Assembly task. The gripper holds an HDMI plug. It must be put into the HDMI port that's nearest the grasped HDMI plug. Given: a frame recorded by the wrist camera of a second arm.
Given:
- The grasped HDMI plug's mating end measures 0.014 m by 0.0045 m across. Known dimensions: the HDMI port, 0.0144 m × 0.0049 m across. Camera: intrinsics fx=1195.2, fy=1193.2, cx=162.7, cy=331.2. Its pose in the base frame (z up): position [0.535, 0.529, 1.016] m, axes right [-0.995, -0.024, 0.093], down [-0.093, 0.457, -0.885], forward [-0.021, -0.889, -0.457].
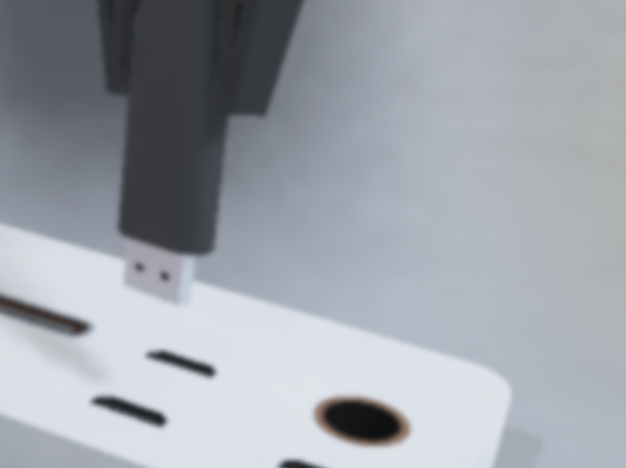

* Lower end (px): (159, 295)
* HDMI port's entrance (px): (130, 409)
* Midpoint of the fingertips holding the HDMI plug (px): (182, 104)
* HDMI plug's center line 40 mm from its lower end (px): (182, 52)
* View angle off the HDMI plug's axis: 75.1°
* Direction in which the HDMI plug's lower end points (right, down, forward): [-0.09, 0.95, 0.29]
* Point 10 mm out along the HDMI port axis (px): (135, 359)
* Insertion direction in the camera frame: [-0.09, 0.88, 0.46]
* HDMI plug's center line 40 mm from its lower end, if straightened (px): (183, 59)
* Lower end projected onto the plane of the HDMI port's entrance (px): (148, 403)
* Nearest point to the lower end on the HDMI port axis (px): (140, 300)
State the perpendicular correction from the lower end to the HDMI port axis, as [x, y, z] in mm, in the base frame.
[3.1, 2.7, 0.0]
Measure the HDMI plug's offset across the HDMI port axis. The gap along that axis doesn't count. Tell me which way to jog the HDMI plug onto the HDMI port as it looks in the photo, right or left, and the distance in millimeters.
Left, 3 millimeters
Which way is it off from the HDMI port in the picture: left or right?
Right
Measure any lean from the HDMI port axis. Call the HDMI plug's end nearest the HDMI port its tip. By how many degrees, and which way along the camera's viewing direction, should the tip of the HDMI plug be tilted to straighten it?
10.6° away from the camera
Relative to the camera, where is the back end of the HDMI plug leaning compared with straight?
Away from the camera
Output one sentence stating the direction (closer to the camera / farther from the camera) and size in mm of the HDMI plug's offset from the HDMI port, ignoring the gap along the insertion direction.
The HDMI plug is 3 mm farther from the camera.
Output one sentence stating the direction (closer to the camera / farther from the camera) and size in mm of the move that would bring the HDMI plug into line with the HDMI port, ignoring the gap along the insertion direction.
Move it 3 mm closer to the camera.
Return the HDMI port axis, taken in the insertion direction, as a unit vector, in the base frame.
[0.00, 0.00, -1.00]
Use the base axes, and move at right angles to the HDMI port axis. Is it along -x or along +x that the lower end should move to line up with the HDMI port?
+x
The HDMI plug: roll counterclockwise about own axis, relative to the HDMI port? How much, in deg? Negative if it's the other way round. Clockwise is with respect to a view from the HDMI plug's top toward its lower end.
-22.0
